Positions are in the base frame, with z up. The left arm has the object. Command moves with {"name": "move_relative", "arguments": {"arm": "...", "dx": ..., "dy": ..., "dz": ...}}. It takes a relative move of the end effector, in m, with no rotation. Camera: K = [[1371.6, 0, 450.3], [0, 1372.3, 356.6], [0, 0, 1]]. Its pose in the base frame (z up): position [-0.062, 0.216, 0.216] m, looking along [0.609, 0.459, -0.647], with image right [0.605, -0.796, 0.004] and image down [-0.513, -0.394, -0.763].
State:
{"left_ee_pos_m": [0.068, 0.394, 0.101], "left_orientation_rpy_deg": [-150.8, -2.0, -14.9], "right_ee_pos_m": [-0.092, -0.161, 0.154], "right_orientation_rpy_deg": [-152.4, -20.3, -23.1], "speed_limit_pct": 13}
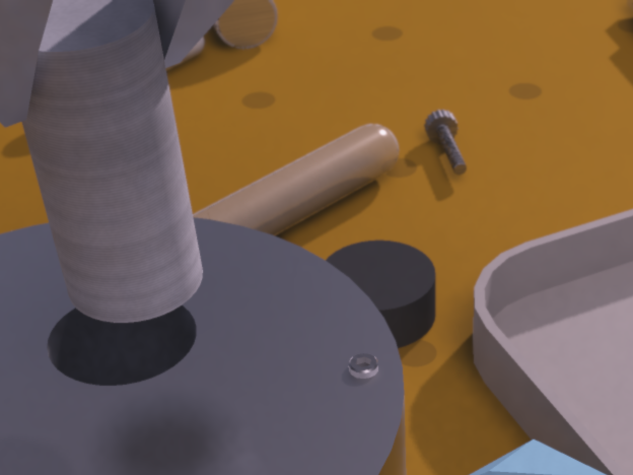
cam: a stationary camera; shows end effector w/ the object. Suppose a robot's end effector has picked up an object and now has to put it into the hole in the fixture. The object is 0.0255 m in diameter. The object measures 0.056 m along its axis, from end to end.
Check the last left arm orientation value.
[-150.8, -2.0, -14.9]
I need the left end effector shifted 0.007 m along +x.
{"name": "move_relative", "arguments": {"arm": "left", "dx": 0.007, "dy": 0.000, "dz": 0.000}}
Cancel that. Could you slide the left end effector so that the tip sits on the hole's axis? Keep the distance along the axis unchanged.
{"name": "move_relative", "arguments": {"arm": "left", "dx": 0.003, "dy": 0.012, "dz": 0.000}}
